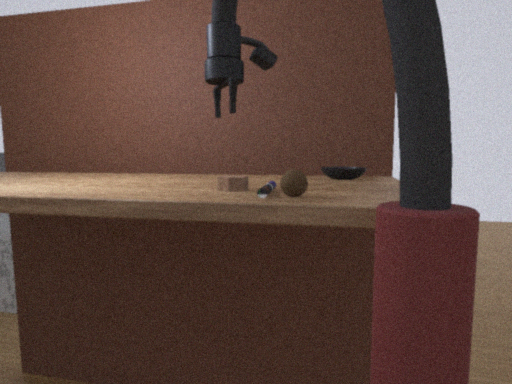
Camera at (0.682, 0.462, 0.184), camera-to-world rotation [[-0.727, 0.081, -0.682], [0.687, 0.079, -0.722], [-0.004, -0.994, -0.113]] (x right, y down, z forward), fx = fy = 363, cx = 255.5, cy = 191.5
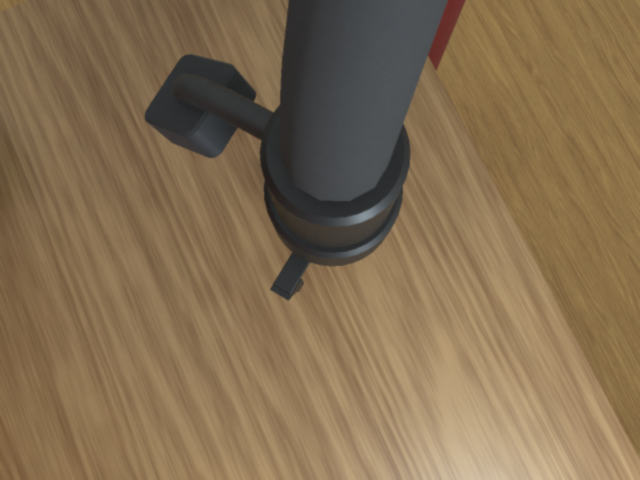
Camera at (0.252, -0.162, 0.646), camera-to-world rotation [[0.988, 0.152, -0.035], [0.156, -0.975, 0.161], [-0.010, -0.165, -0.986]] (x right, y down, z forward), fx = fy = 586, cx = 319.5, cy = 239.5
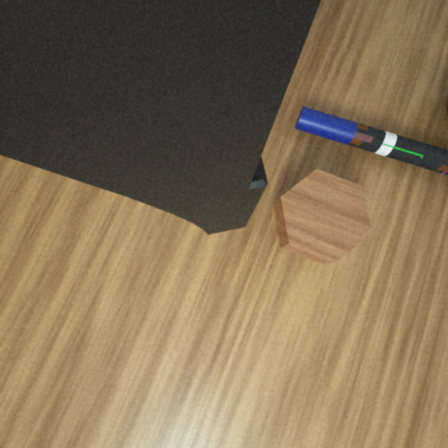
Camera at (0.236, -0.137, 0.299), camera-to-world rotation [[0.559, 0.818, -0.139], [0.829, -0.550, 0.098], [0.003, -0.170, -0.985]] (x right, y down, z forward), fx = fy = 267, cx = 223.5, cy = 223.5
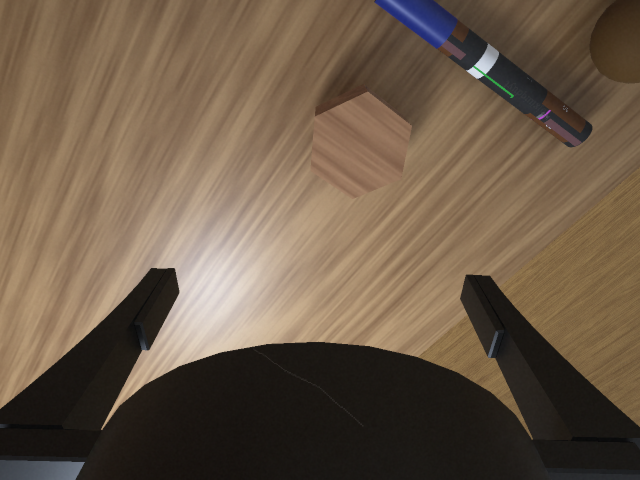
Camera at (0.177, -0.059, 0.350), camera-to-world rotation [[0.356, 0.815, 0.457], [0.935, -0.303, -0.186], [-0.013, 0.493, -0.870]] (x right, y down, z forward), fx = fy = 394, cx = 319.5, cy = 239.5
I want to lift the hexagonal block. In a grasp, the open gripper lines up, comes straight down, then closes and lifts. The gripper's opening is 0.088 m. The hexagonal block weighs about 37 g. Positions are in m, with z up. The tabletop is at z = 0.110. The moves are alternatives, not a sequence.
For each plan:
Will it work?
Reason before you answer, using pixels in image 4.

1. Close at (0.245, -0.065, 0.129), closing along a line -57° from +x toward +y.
Open fingertips: (312, 204) and (411, 80)
Their height above the table: 0.019 m
Way in: clear.
The fingers overlap it by 0.007 m from their tips.
Width at the pads: 0.051 m
Once gripped, the pads press on it head-on.
Weight: about 37 g
Center of mass: (357, 142), 0.000 m horizontally from the middle of where it's gripped
The pads can hold that.
Answer: Yes

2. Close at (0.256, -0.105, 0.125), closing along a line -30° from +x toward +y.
Open fingertips: (292, 247) and (312, 112)
Their height above the table: 0.015 m
Way in: a finger hits the hexagonal block at (320, 117).
Answer: No

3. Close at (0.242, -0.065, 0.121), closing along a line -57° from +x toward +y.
Open fingertips: (310, 195) and (406, 73)
Their height above the table: 0.011 m
Way in: clear.
The fingers overlap it by 0.015 m from their tips.
Width at the pads: 0.051 m
Once gripped, the pads press on it head-on.
Weight: about 37 g
Center of mass: (357, 142), 0.002 m horizontally from the middle of where it's gripped
The pads can hold that.
Answer: Yes
